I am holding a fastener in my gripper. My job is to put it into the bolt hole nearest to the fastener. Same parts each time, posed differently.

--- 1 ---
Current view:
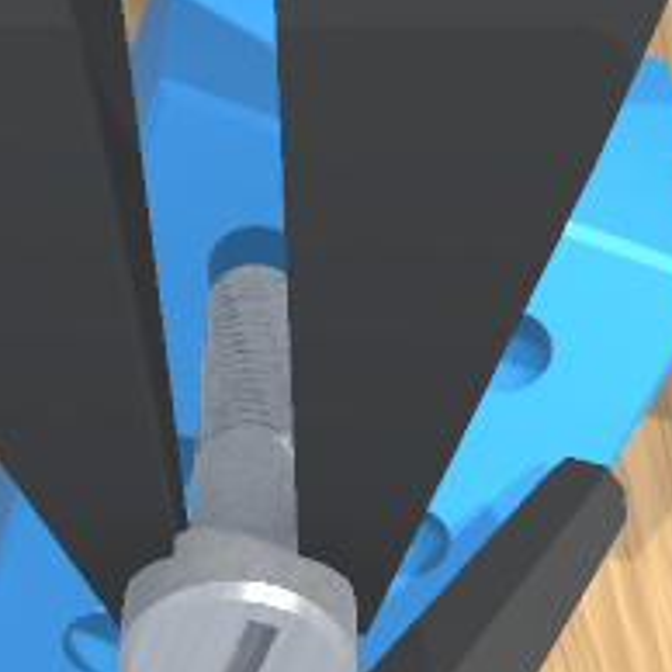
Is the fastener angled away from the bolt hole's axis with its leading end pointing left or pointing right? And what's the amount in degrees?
0 deg
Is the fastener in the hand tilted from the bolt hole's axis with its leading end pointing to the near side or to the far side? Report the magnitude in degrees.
0 deg
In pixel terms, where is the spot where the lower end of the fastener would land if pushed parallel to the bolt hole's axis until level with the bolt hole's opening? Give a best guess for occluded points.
(258, 271)
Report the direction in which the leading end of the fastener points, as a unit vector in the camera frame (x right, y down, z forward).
[0.00, -0.68, 0.73]

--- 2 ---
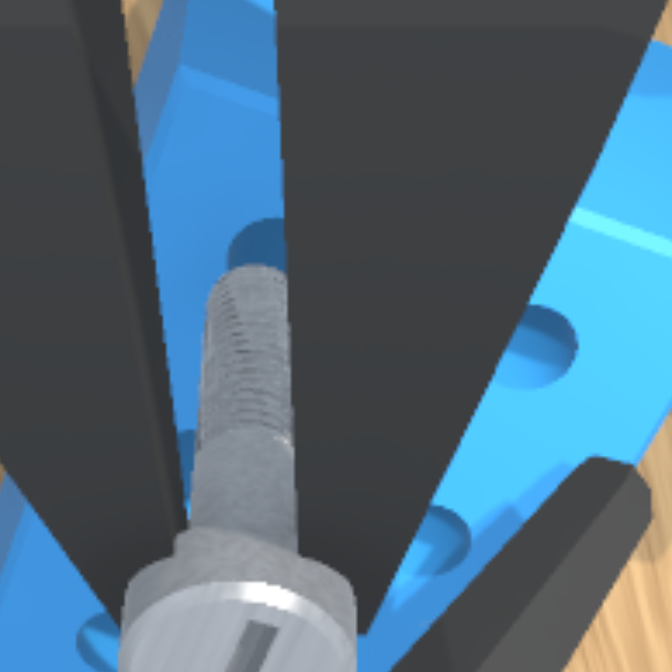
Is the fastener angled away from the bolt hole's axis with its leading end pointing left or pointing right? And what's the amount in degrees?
1 deg left
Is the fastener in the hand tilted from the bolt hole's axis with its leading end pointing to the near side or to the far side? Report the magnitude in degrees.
0 deg
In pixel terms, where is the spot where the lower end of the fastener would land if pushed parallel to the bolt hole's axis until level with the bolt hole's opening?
(257, 285)
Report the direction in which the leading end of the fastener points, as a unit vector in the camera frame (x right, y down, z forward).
[0.00, -0.68, 0.73]
